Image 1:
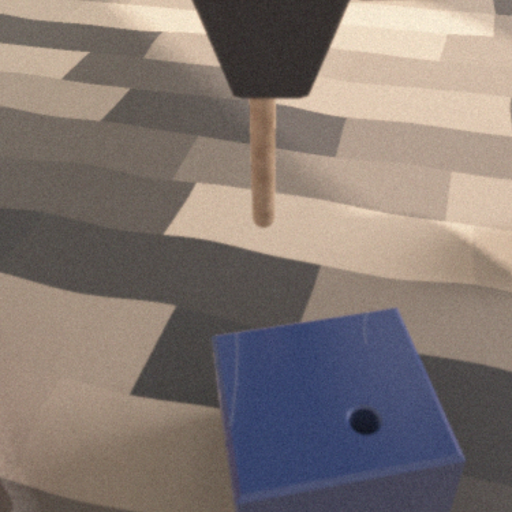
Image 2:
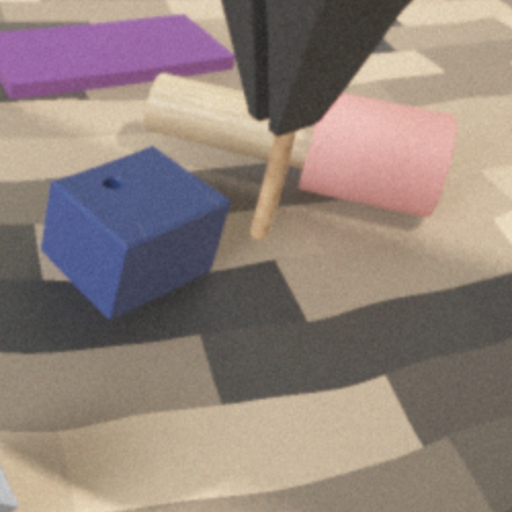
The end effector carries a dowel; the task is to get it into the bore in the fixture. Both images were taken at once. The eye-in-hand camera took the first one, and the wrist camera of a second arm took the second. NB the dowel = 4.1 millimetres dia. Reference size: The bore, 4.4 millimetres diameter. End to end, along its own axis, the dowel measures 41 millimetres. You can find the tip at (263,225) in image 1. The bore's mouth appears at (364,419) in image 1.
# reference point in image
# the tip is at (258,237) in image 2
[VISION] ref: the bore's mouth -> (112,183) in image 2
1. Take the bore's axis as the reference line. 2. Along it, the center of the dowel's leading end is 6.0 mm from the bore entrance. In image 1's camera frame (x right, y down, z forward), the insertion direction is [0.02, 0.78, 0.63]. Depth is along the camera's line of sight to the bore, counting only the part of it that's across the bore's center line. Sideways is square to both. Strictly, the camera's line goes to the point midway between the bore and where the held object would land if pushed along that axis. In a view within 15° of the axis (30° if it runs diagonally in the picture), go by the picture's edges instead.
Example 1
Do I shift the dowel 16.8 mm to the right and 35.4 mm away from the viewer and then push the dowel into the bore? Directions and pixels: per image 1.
No. That move goes the wrong way. Shift the dowel 16.8 mm to the right and 35.4 mm toward the viewer. Then slide it straight in.
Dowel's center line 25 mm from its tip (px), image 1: (262,104)
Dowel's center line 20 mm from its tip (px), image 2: (280,156)
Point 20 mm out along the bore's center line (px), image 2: (125,109)
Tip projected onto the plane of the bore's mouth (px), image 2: (251,259)
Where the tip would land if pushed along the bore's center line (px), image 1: (264,249)
